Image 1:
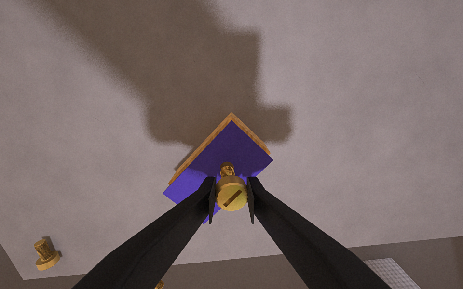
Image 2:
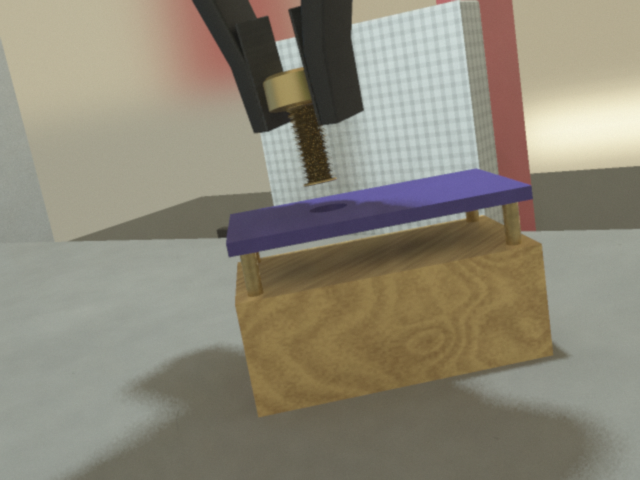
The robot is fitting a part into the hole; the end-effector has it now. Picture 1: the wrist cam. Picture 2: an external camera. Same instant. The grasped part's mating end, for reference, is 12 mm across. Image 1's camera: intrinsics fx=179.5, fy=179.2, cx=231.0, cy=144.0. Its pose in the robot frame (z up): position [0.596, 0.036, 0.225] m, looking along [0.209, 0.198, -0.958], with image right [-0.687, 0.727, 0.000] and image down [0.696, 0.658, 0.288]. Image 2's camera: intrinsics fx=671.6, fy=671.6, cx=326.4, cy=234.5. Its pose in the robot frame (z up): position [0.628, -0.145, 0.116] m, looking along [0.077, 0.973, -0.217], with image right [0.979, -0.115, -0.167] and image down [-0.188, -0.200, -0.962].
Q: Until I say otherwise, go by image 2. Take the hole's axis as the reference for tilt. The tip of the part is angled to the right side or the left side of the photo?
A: It is angled to the right side.
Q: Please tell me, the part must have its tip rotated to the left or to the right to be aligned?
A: To the left.
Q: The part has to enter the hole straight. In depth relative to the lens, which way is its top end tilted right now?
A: Away from the lens
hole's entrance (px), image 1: (226, 168)
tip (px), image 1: (227, 171)
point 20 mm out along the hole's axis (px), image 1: (226, 178)
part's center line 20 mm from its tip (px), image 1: (229, 184)
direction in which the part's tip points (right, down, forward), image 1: [-0.12, -0.34, 0.93]
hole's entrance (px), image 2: (328, 208)
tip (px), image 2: (320, 183)
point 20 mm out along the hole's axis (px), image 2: (318, 149)
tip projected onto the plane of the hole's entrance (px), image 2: (325, 208)
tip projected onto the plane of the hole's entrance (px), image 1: (227, 167)
